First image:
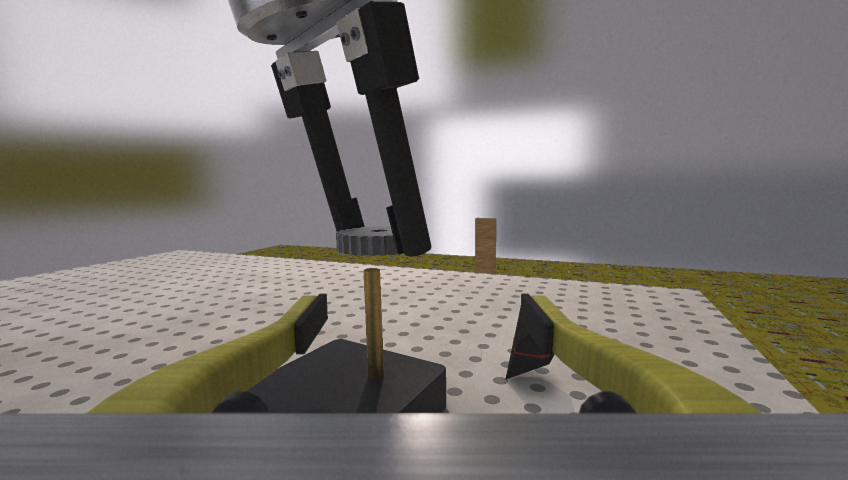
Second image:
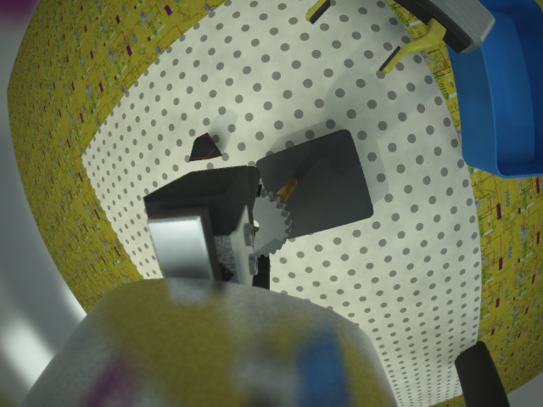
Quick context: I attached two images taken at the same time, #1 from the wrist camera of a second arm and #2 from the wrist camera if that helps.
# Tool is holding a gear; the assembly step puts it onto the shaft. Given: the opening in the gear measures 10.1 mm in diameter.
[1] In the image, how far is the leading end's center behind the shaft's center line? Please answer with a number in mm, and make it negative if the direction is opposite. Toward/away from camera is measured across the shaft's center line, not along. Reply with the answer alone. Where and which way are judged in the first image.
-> 18.9

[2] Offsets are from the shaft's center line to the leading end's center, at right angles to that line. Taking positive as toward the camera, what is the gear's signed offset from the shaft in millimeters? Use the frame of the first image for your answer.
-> -18.9 mm
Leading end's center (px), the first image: [379, 248]
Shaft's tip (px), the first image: [371, 269]
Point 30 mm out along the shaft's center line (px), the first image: [369, 215]
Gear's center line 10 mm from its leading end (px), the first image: [379, 231]
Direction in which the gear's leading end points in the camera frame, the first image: [0.02, 0.99, 0.15]
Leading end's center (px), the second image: [257, 220]
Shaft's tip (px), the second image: [278, 200]
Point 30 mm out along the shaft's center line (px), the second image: [267, 214]
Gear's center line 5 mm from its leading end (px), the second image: [254, 223]
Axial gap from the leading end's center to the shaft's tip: 8.8 mm
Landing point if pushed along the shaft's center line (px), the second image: [260, 216]
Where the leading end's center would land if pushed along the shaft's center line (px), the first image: [380, 262]

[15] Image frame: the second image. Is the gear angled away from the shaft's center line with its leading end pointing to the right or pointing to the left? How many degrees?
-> 0°
